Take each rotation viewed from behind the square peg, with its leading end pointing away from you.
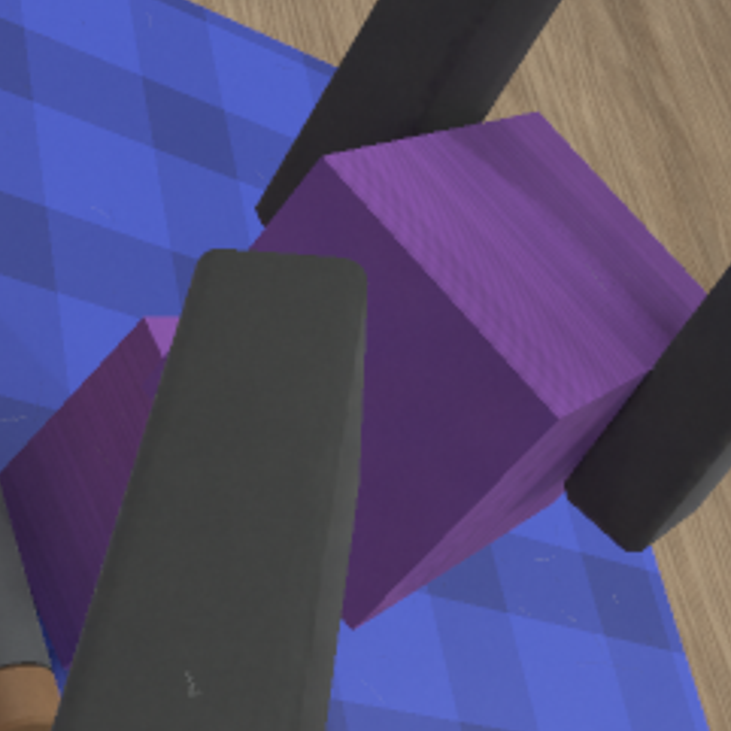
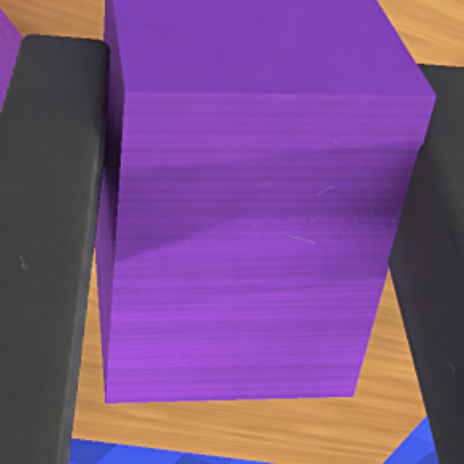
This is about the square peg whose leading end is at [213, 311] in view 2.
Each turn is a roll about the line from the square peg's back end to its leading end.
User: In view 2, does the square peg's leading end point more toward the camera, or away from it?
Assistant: Away

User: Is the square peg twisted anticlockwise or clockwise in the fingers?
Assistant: Anticlockwise

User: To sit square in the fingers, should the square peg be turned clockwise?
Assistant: Yes
